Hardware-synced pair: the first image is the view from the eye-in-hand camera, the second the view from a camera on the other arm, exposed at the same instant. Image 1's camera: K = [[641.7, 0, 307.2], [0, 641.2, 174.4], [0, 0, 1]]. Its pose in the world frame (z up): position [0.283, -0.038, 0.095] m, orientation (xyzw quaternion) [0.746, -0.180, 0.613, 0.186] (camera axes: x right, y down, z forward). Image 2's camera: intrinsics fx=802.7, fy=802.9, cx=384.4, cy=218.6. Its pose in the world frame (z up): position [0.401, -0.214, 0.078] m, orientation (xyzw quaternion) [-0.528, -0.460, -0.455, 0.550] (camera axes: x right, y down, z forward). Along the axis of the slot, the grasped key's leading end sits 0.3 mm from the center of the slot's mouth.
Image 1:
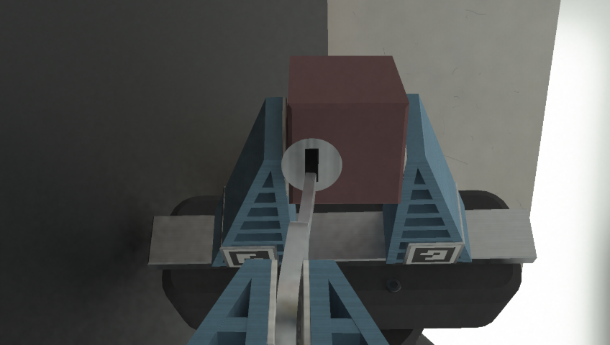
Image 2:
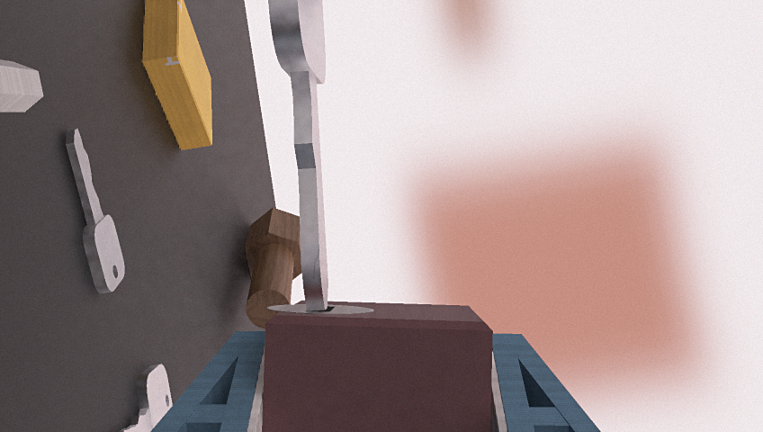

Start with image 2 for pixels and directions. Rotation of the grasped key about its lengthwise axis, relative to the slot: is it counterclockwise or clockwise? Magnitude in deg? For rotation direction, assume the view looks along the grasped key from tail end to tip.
1° clockwise
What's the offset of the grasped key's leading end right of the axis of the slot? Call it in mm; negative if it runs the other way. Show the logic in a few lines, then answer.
Tip at (317, 309), slot at (320, 309)
Gap along the axis ≈ 0.3 mm
Pushed straight in, it lands at (316, 311)
Its miss has a component of 3.9 px left
Scale that way ≈ 7.79 px/mm
Offset = 3.9 / 7.79 = 0.5 mm
=> -0.5
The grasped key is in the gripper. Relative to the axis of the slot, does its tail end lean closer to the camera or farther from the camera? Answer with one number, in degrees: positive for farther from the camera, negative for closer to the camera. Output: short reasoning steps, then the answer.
If it were straight, the grasped key would be seen about 85° from end-on
It's seen about 84° from end-on
Its tail end leans 85 - 84 = 1° closer to the camera, so its tip points farther from the camera
=> -1
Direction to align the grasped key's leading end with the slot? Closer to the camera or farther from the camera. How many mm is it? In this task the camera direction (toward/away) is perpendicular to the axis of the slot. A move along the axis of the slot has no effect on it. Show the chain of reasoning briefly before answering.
Image 2: tip at (317, 309), slot at (320, 309)
Image 1: tip at (311, 180), slot at (311, 165)
Let g be the gap along the axis, d the offset away from image 2's camera, and s the offset to the right in image 2
s ≈ -0.5 mm
In image 2 it looks 0.0 mm out along the axis: 1.0 g + 0.09 d = 0.0
In image 1 it looks 3.6 mm out along the axis: 0.49 g - 0.87 d - 0.07 s = 3.6
Solving: g = 0.4 mm, d = -3.9 mm
=> 3.9 mm farther
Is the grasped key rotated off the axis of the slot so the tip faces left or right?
right
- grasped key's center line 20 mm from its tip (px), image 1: (303, 232)
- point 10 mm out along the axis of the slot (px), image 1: (312, 187)
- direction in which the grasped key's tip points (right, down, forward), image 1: [0.08, -0.52, 0.85]
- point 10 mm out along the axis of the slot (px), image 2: (323, 232)
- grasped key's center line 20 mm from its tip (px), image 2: (307, 151)
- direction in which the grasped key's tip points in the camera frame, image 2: [0.06, 1.00, -0.01]
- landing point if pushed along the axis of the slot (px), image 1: (311, 180)
